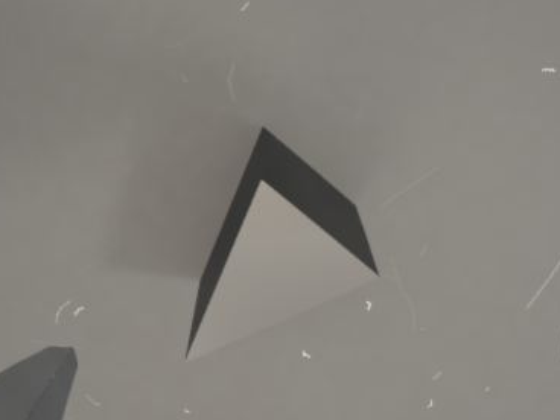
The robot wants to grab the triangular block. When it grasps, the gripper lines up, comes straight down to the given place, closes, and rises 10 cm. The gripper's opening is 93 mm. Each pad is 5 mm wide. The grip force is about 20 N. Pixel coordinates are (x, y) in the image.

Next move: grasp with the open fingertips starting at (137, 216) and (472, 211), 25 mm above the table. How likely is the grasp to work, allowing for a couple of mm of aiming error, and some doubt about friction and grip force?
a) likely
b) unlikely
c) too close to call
c
